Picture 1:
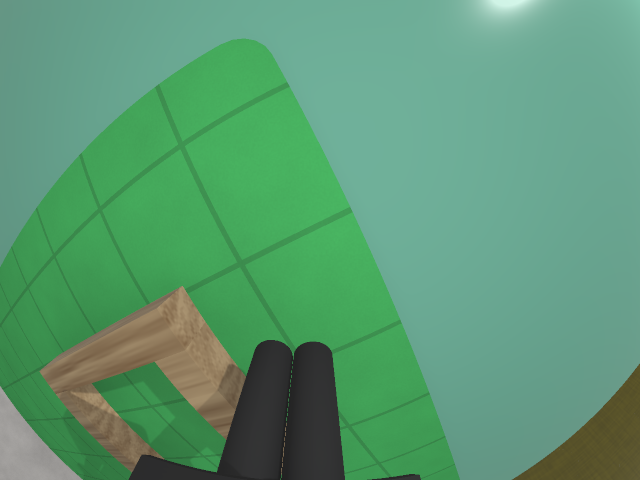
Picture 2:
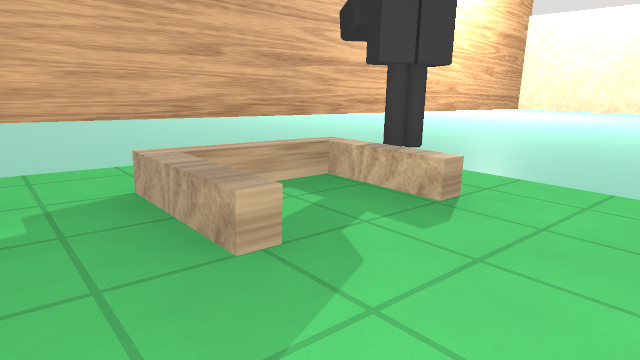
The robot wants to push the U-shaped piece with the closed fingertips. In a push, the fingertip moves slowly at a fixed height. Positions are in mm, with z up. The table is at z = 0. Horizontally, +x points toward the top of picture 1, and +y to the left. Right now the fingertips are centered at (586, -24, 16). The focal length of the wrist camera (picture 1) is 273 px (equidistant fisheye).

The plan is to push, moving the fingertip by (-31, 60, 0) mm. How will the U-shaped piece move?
It slides along with almost no turn.

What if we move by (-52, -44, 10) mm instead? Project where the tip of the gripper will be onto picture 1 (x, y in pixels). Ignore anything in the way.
(402, 453)

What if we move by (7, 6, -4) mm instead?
(276, 332)

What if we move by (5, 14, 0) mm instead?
(250, 342)

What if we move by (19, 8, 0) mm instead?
(264, 305)

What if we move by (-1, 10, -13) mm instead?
(269, 336)

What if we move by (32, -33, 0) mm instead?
(399, 263)

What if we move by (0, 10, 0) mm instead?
(263, 354)
